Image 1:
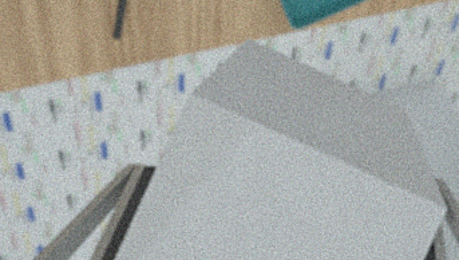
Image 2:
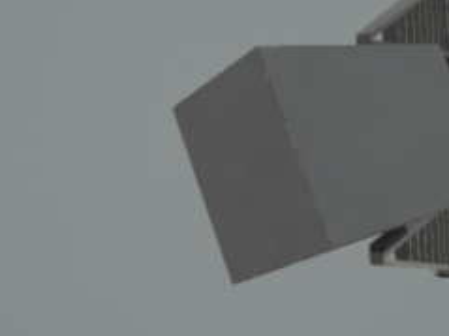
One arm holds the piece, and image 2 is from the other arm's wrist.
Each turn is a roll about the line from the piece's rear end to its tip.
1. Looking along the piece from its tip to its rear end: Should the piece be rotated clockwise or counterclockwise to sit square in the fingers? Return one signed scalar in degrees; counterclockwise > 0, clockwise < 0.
-22

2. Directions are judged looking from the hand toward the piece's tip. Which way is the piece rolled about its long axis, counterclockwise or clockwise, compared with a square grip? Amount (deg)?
Clockwise, 22 degrees

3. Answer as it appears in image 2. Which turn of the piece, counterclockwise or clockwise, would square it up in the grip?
Clockwise

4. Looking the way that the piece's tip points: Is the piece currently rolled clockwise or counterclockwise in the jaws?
Clockwise
